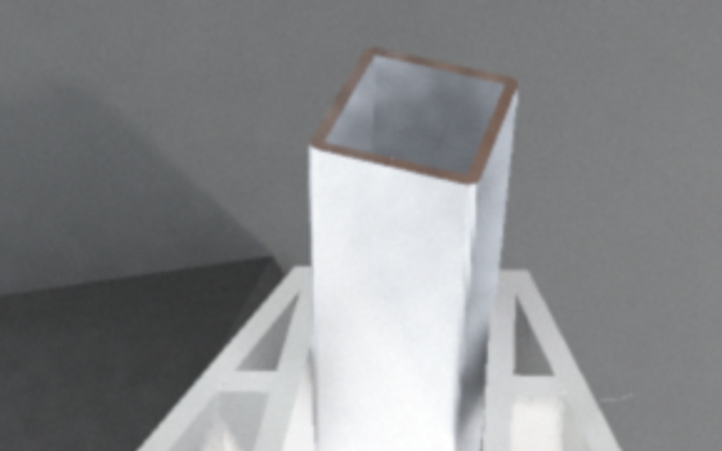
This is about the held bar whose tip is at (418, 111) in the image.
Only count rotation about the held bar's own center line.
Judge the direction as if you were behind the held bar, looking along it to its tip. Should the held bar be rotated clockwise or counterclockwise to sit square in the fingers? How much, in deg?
13° clockwise
